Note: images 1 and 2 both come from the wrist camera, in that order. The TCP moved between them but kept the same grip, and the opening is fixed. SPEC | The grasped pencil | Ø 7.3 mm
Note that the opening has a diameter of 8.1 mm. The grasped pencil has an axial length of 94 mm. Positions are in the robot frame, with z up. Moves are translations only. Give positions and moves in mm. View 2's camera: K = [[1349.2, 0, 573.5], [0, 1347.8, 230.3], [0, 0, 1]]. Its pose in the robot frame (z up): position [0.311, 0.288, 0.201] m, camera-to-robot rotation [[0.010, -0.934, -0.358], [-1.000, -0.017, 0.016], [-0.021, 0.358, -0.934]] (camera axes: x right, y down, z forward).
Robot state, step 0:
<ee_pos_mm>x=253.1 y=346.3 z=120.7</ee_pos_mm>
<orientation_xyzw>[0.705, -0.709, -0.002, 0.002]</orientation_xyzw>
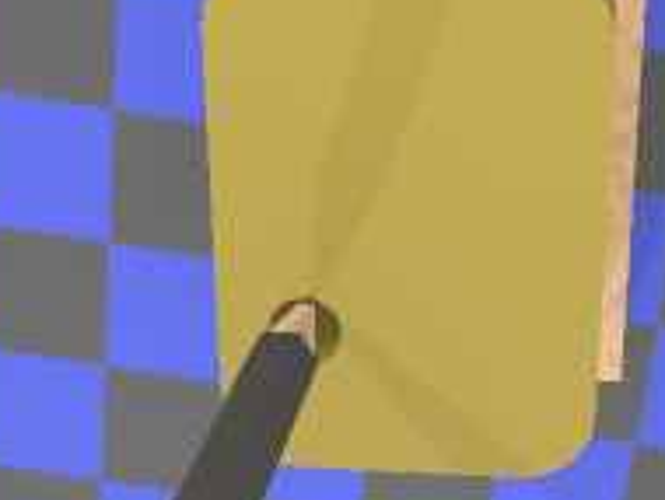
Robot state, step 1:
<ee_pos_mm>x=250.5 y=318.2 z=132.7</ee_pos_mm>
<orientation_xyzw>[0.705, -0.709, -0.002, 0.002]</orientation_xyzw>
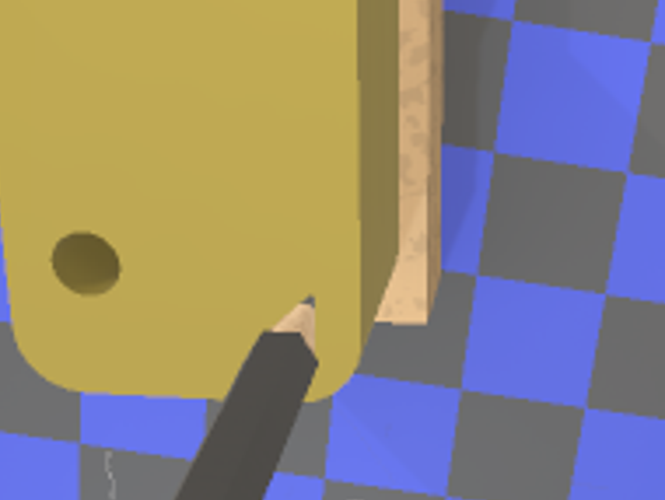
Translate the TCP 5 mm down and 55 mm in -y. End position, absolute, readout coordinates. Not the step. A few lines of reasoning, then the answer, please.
Now at x=250.5 y=318.2 z=132.7
Move by x=0.0 y=-55.0 z=-5.0
x: 250.5 + 0.0 = 250.5
y: 318.2 - 55.0 = 263.2
z: 132.7 - 5.0 = 127.7
Final answer: x=250.5 y=263.2 z=127.7

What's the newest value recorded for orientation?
[0.705, -0.709, -0.002, 0.002]

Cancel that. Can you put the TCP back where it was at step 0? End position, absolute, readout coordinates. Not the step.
x=253.1 y=346.3 z=120.7
